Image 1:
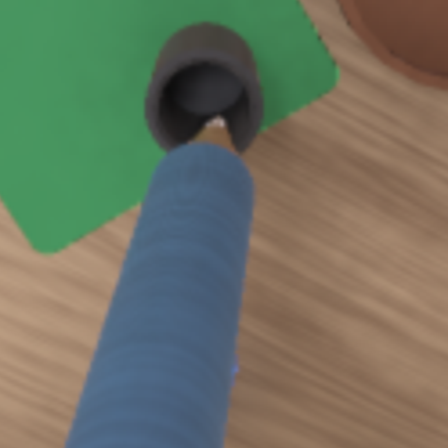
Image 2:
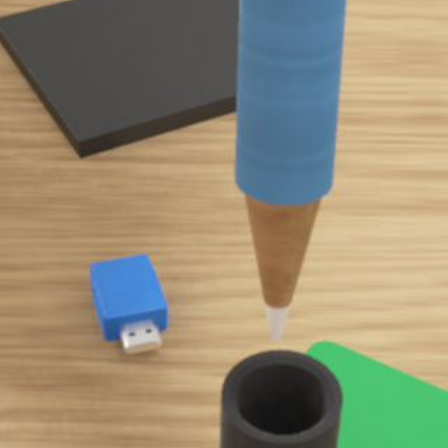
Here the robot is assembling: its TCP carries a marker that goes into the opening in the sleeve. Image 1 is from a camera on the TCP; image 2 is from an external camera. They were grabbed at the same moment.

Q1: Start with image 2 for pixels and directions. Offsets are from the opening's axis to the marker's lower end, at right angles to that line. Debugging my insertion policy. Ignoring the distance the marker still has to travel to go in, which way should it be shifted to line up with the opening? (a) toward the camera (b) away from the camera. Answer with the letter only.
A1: b
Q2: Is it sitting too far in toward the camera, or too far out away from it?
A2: Too far in toward the camera
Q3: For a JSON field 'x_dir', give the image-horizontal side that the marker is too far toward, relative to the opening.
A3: left
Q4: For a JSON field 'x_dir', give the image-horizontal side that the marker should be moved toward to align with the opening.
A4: right
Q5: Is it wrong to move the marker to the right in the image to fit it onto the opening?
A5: No
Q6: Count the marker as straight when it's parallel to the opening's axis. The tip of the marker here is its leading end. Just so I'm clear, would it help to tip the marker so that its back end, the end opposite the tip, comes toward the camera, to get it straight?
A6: Yes
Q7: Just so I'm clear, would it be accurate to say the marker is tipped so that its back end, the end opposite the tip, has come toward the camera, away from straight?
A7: No
